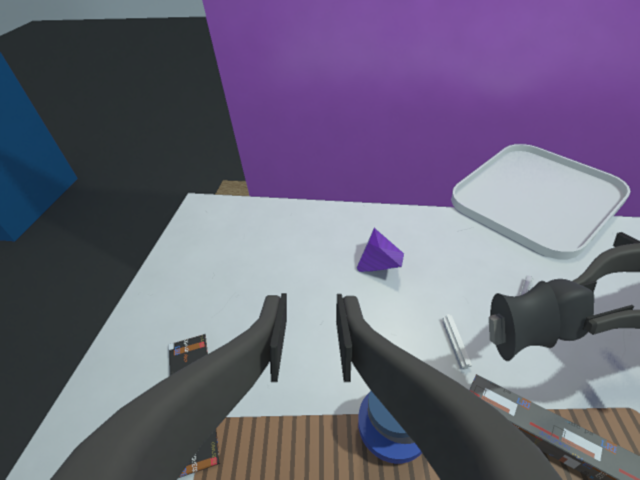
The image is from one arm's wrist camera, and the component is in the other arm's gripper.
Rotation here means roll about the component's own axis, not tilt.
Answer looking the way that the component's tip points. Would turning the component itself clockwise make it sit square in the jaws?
No
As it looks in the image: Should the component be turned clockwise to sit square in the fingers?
Yes
